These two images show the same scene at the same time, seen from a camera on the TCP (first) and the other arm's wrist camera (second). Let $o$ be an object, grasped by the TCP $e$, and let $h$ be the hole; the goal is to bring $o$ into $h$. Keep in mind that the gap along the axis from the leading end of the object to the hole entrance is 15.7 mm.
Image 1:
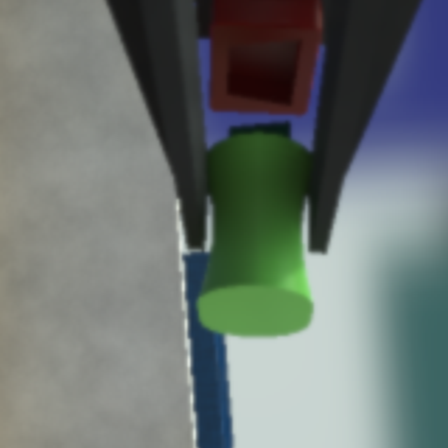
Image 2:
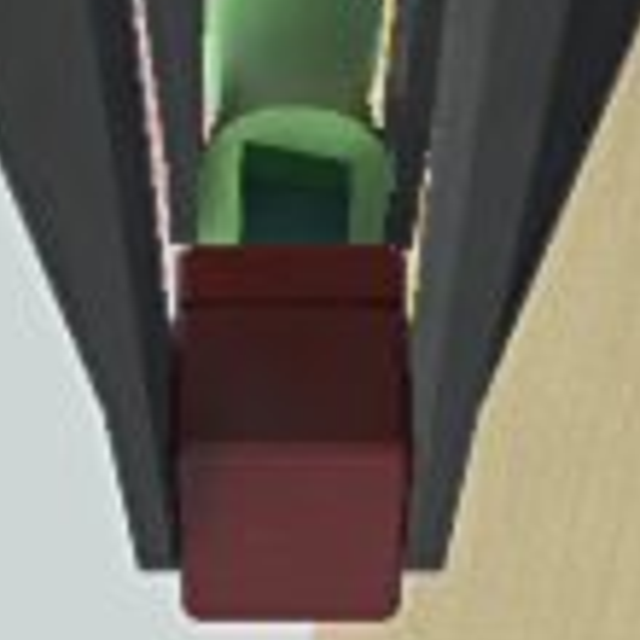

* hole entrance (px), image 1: (262, 72)
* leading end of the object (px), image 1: (259, 144)
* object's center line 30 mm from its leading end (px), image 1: (256, 284)
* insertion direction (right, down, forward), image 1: [0.02, -0.93, 0.36]
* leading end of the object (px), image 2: (292, 247)
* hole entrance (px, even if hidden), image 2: (290, 343)
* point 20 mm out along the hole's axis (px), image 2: (290, 198)
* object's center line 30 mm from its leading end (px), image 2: (292, 70)
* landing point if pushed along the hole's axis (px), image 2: (292, 362)
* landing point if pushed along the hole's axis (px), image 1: (260, 82)

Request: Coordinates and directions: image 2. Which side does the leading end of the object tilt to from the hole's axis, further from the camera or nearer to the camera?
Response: nearer

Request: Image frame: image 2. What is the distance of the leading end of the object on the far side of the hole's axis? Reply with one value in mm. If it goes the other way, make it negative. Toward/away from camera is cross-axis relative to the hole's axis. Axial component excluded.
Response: 3.2

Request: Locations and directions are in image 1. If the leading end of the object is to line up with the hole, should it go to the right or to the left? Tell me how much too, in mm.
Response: right, 0.3 mm
